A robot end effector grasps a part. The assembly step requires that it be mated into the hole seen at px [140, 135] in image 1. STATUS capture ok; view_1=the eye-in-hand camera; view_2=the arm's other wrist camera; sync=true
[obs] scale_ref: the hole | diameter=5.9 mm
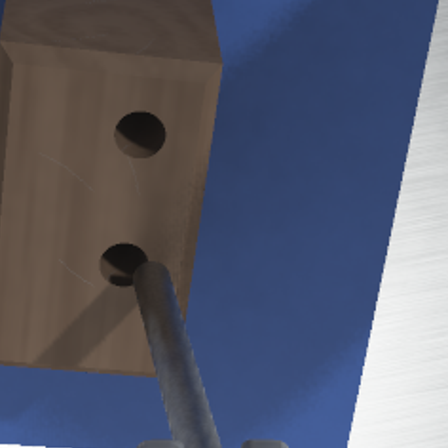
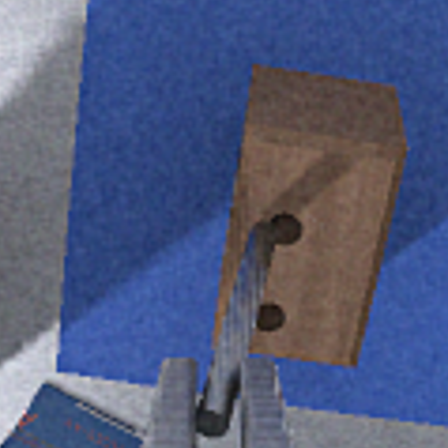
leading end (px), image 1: (151, 278)
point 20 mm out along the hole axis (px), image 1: (144, 214)
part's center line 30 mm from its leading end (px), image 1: (190, 420)
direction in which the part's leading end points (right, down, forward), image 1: [-0.17, -0.44, 0.88]
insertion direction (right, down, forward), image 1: [-0.06, -0.45, 0.89]
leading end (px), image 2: (264, 232)
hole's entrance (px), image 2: (268, 317)
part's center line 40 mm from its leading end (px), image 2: (222, 383)
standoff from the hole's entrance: 2.3 mm
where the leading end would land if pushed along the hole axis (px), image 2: (264, 225)
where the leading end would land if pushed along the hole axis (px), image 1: (150, 268)
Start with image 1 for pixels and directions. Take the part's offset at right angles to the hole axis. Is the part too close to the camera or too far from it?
Too far
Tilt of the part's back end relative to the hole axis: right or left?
right
